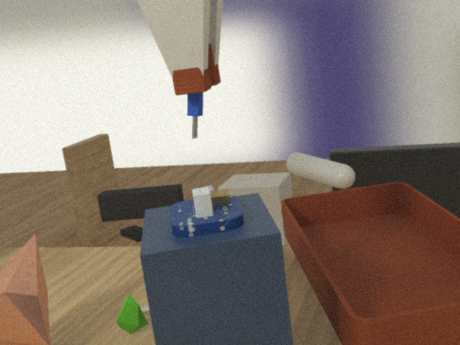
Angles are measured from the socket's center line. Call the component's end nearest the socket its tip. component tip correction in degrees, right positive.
9

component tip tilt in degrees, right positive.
-9

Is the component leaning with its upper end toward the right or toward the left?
Its upper end is leaning toward the right.

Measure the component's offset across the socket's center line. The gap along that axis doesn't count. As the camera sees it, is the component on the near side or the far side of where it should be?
the near side
